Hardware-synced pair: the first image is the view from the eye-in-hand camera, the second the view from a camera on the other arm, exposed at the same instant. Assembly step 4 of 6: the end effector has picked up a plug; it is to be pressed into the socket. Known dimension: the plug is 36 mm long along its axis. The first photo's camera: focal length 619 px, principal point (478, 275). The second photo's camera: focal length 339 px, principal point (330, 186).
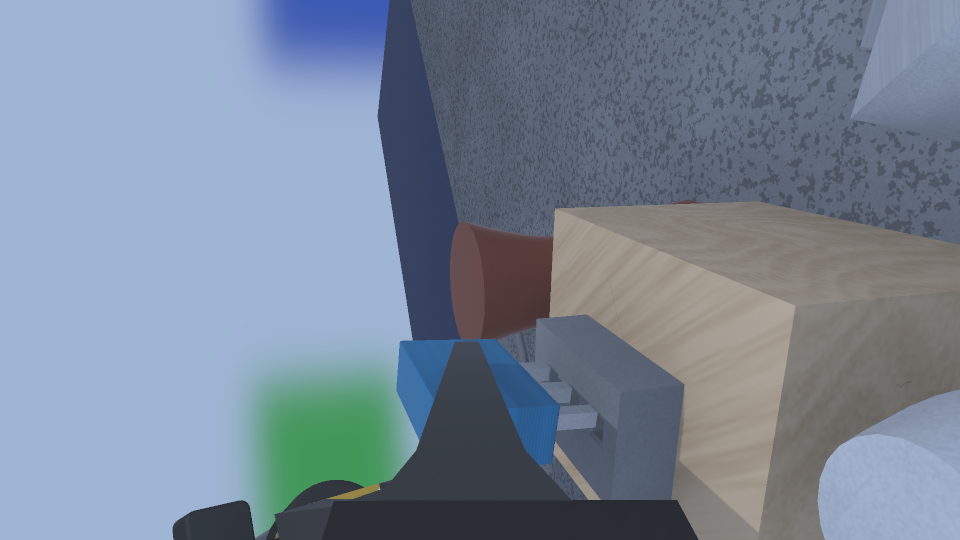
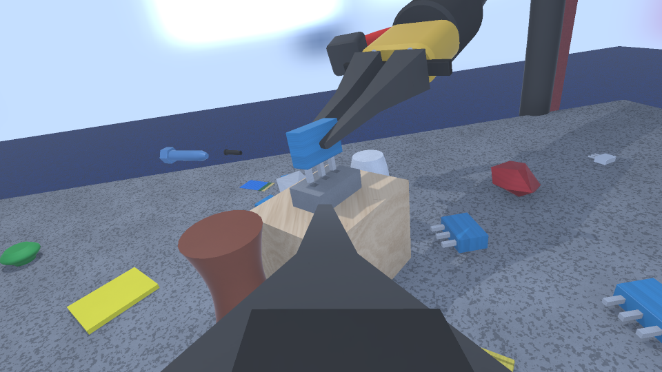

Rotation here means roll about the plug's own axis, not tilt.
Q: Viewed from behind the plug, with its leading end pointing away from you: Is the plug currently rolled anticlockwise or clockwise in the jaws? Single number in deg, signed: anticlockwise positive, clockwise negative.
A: 0

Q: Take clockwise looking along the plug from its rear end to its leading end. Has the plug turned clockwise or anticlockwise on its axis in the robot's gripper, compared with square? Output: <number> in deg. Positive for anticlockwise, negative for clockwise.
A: 0
